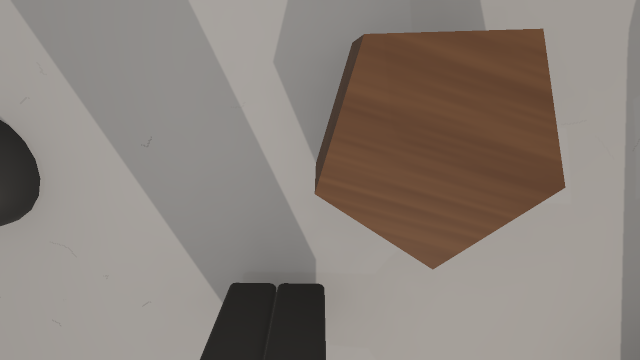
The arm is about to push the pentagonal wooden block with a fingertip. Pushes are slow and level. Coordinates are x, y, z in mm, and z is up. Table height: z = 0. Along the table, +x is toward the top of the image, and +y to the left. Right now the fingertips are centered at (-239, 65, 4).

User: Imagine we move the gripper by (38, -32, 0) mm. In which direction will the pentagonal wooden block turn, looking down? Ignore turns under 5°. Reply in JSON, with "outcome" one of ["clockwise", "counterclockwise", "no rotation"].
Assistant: {"outcome": "counterclockwise"}

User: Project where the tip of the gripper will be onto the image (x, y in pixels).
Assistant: (394, 191)

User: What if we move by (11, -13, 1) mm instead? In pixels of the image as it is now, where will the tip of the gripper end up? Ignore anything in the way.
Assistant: (322, 281)

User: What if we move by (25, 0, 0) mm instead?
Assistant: (275, 236)
